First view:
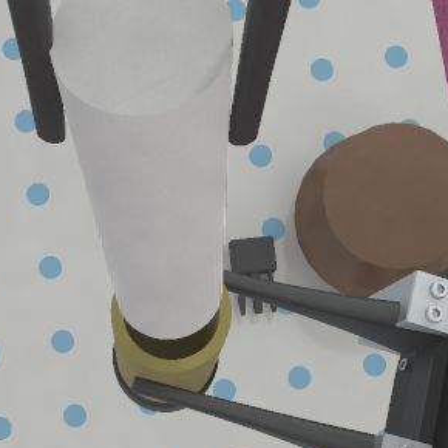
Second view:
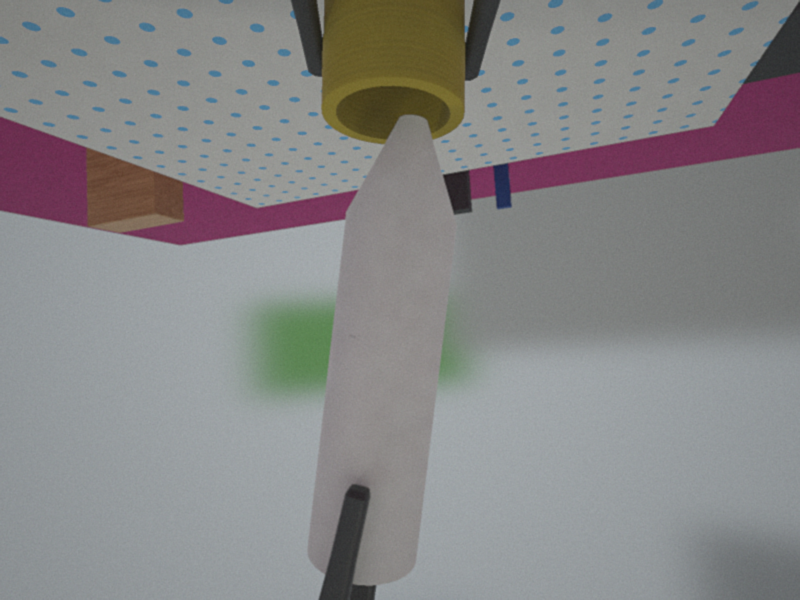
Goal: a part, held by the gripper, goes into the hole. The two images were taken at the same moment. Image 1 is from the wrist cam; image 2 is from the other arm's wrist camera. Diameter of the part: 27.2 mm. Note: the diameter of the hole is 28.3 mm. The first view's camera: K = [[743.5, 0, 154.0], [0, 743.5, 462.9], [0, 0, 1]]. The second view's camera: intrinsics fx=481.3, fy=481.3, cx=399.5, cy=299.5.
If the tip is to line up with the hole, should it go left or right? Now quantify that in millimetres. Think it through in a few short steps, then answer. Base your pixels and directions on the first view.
Tip at [173, 327], hole at [171, 312]
Gap along the axis ≈ 1.7 mm
Pushed straight in, it lands at [173, 329]
Its miss has a component of 4.0 px right
Scale that way ≈ 3.44 px/mm
Offset = 4.0 / 3.44 = 1.2 mm
Final answer: 1.2 mm left
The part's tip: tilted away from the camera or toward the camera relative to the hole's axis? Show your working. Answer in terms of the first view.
If it were straight, the part would be seen about 16° from end-on
It's seen about 23° from end-on
Its back end leans 23 - 16 = 7° away from the camera, so its tip points toward the camera
Final answer: toward
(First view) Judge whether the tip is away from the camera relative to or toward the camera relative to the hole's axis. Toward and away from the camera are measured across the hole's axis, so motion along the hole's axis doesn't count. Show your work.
The first view: tip at [173, 327], hole at [171, 312]
The second view: tip at [413, 120], hole at [393, 115]
Let g be the gap along the axis, d the offset away from the first view's camera, and s the offset to the right in the first view
s ≈ 1.2 mm
In the first view it looks -4.3 mm out along the axis: 0.3 g + 0.95 d - 0.01 s = -4.3
In the second view it looks 0.9 mm out along the axis: 0.9 g + 0.03 d - 0.44 s = 0.9
Solving: g = 1.8 mm, d = -5.1 mm
Final answer: toward
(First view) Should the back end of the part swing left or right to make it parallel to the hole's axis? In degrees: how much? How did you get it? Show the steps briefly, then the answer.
Tip at [173, 327]
50 mm back along its center line: [163, 237]
If it were straight, that would be at [182, 264]
The difference has a component of 23.2 px left
At about 4.51 px/mm, that's 23.2 / 4.51 = 5.1 mm
Its back end leans asin(5.1 / 50) = 6° that way, so its tip points right
Final answer: 6° right
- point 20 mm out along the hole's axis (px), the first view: [174, 289]
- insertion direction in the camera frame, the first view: [-0.02, 0.10, 0.99]
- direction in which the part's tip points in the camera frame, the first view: [0.07, 0.22, 0.97]
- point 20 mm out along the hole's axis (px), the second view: [391, 194]
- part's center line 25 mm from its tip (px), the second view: [401, 221]
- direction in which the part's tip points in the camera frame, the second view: [0.12, -0.99, -0.02]
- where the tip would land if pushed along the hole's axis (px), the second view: [413, 113]
